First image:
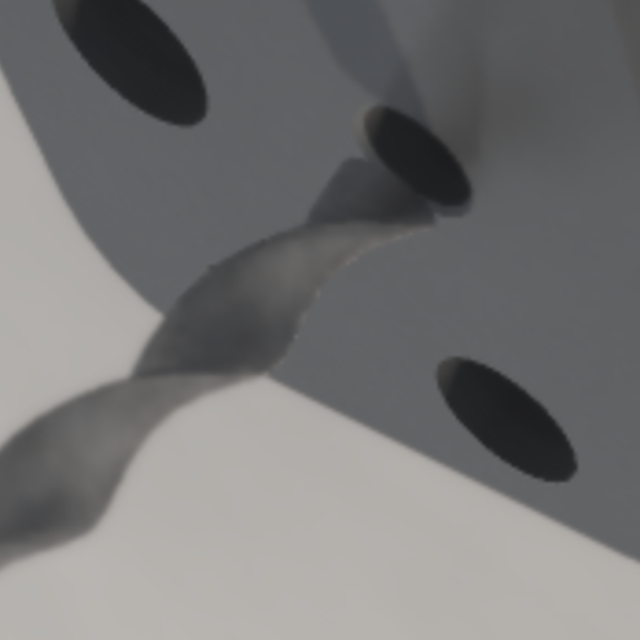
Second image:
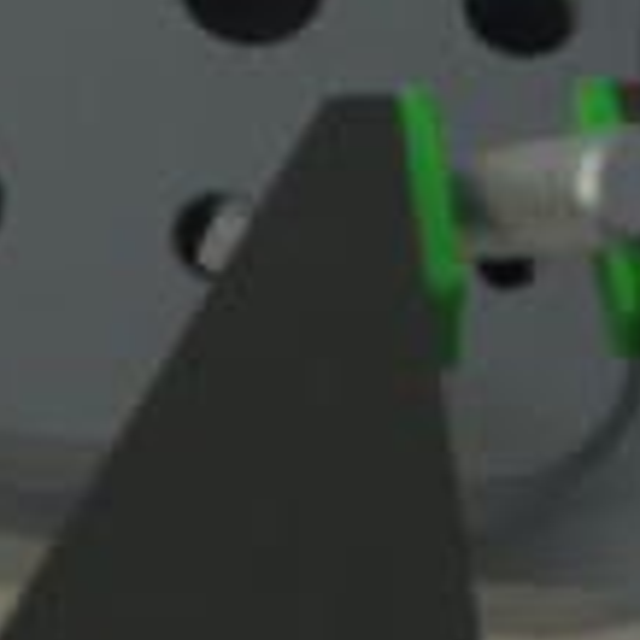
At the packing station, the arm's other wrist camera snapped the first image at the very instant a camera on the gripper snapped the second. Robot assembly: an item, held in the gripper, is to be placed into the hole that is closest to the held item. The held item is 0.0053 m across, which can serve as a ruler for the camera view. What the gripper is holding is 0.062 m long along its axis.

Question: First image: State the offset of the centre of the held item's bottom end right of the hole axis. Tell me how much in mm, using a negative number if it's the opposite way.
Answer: 0.3

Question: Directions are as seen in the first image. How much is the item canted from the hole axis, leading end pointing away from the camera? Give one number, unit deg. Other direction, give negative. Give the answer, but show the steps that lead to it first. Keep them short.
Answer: If it were straight, the item would be seen about 65° from end-on
It's seen about 46° from end-on
Its rear end leans 65 - 46 = 19° toward the camera, so its leading end points away from the camera
Final answer: 19

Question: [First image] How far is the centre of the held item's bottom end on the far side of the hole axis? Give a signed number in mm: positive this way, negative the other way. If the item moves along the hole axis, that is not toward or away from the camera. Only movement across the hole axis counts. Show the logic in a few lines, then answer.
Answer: The first image: leading end at (388, 193), hole at (412, 161)
The second image: leading end at (225, 236), hole at (222, 235)
Let g be the gap along the axis, d the offset away from the first image's camera, and s the offset to the right in the first image
s ≈ 0.3 mm
In the first image it looks 1.8 mm out along the axis: 0.9 g + 0.43 d = 1.8
In the second image it looks 0.2 mm across the axis (right is positive): -0.7 d - 0.71 s = 0.2
Solving: g = 2.3 mm, d = -0.6 mm
Final answer: -0.6
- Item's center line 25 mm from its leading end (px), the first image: (57, 478)
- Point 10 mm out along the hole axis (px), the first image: (272, 304)
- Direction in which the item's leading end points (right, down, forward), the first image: [0.68, -0.53, 0.50]
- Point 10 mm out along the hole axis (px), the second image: (223, 199)
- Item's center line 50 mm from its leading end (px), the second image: (527, 200)
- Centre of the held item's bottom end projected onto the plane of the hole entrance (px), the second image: (225, 244)
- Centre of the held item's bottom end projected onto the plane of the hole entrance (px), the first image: (420, 161)
